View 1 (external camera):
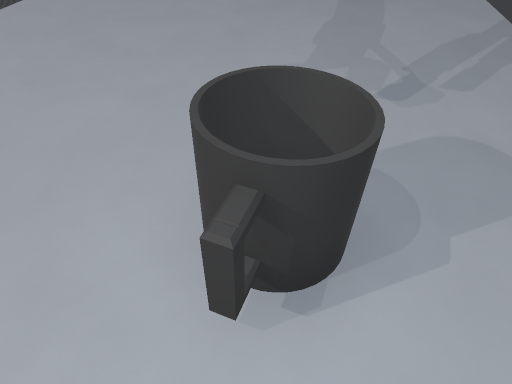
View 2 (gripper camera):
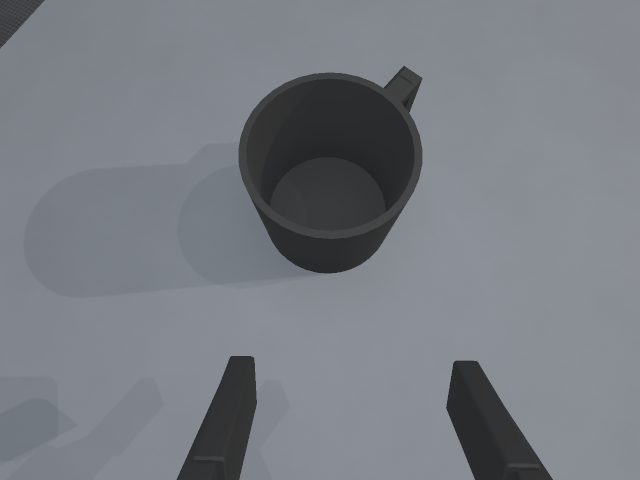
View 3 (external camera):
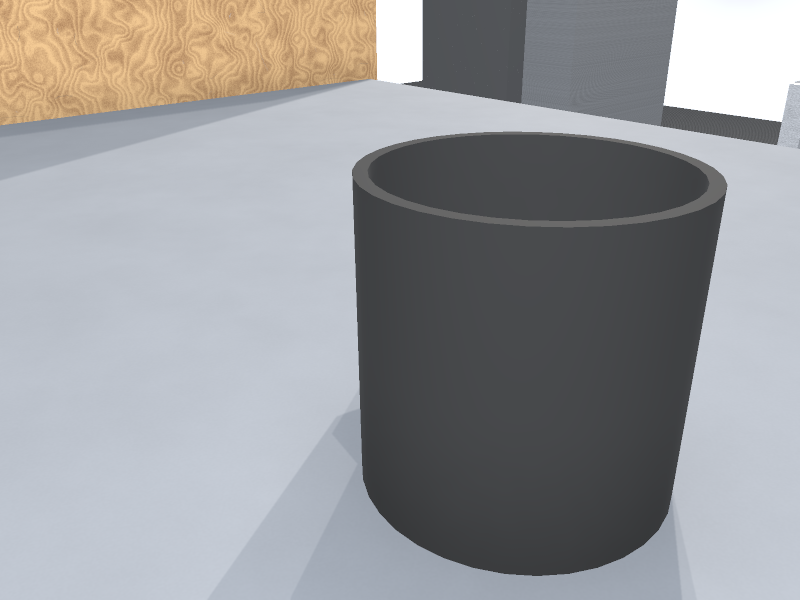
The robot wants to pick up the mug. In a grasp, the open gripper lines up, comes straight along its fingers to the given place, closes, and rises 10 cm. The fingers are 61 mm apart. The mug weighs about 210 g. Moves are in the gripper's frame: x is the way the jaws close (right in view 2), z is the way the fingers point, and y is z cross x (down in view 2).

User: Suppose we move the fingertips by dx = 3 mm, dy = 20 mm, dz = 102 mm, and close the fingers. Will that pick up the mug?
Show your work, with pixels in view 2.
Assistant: Open fingertips: (293, 288) and (396, 290)
Their height above the table: 10 mm
Way in: clear.
Between the pads: nothing. They close 6 mm to the side of it.
Answer: No
